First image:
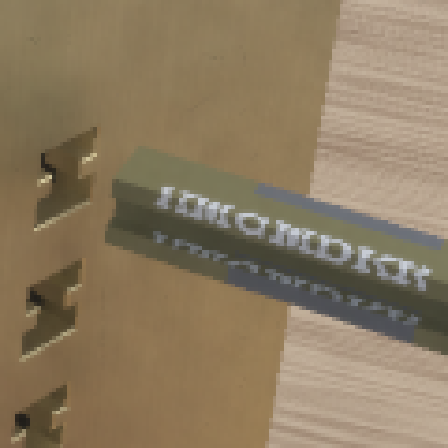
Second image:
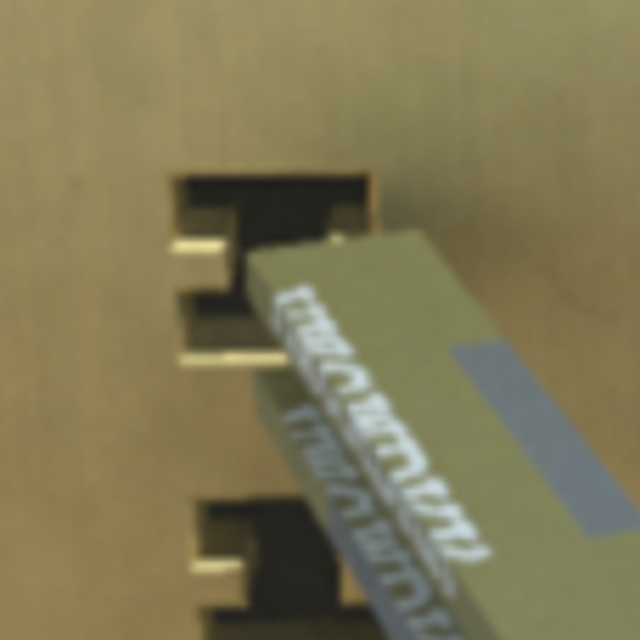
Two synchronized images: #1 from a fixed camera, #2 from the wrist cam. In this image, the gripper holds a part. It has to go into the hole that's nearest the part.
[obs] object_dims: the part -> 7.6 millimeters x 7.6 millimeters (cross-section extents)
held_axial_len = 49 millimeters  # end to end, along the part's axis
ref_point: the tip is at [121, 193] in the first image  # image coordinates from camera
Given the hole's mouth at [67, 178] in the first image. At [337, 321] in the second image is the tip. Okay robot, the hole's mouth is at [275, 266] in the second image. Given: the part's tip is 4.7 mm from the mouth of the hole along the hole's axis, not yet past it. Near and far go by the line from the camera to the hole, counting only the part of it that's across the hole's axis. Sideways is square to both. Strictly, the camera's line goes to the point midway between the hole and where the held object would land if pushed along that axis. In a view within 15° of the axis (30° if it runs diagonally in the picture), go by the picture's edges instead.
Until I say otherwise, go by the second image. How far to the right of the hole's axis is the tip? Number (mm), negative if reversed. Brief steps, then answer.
Tip at [337, 321], hole at [275, 266]
Gap along the axis ≈ 4.7 mm
Pushed straight in, it lands at [345, 282]
Its miss has a component of 71.0 px to the right
Scale that way ≈ 22.75 px/mm
Offset = 71.0 / 22.75 = 3.1 mm
=> 3.1
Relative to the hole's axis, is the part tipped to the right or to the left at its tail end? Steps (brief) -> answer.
Tip at [337, 321]
30 mm back along its center line: [546, 625]
If it were straight, that would be at [274, 633]
The difference has a component of 264.5 px to the right
At about 27.81 px/mm, that's 264.5 / 27.81 = 9.5 mm
Its tail end leans asin(9.5 / 30) = 18° that way, so its tip points to the left
=> Right
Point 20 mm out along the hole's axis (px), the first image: [228, 262]
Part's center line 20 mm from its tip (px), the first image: [315, 255]
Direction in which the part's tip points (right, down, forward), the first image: [-0.89, -0.25, 0.38]
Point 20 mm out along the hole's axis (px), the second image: [229, 448]
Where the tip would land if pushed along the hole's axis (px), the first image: [86, 175]
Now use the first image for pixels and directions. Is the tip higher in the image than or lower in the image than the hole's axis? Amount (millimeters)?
1.1 mm higher
